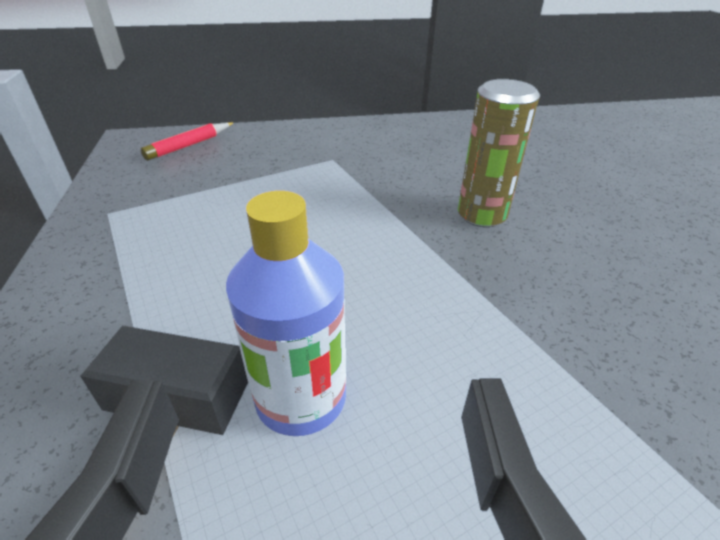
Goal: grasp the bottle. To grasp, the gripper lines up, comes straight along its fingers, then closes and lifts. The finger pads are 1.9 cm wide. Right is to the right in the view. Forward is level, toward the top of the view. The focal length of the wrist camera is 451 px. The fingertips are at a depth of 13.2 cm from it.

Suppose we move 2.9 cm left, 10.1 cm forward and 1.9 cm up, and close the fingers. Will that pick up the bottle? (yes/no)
no
